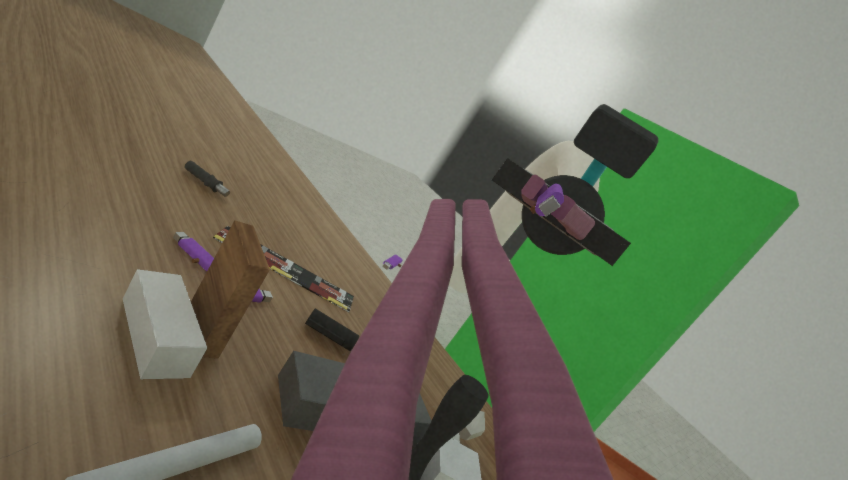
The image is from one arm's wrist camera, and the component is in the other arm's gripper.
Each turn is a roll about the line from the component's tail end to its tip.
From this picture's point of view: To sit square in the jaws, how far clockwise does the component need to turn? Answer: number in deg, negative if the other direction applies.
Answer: -18
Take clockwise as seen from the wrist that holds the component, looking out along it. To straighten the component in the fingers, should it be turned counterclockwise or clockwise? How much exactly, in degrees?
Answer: Clockwise, 18 degrees
